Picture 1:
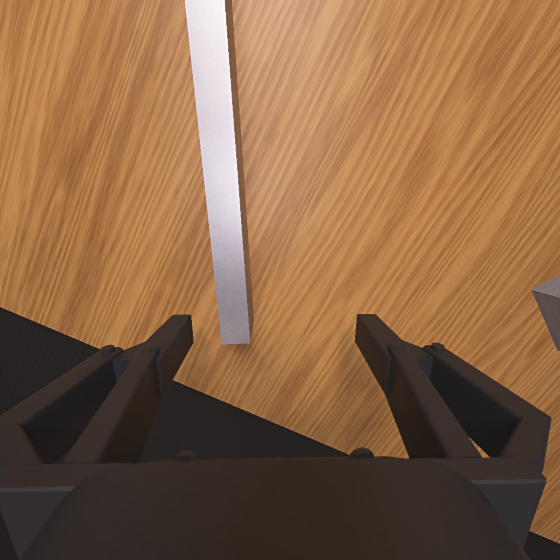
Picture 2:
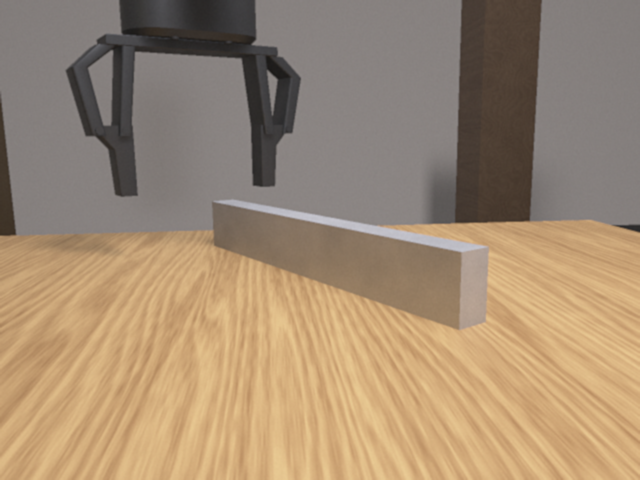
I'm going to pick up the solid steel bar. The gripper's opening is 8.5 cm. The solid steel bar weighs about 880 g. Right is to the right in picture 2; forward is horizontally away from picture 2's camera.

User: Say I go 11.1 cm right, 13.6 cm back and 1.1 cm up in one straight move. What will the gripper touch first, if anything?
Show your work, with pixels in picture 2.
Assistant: Path of the gripper's tip: (199, 190) to (394, 191)
Height above the table: 4.1 cm to 5.2 cm
Nothing is in the way.
Answer: Nothing
